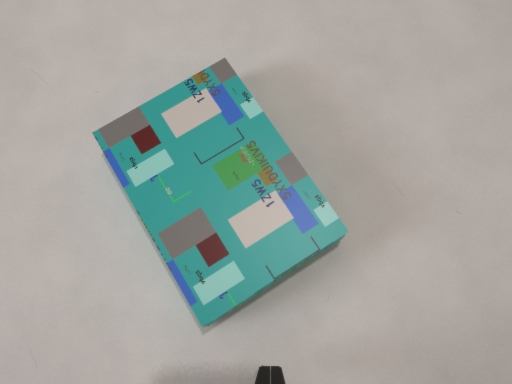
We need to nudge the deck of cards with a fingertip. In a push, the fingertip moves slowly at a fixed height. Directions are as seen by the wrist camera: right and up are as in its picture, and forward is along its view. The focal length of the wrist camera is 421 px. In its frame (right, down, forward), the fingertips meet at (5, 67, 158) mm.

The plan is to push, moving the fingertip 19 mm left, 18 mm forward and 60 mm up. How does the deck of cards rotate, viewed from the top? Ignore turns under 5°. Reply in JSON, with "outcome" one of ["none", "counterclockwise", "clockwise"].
{"outcome": "none"}

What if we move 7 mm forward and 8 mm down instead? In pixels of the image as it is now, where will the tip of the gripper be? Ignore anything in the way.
(269, 383)

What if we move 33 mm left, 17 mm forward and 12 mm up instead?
(188, 325)
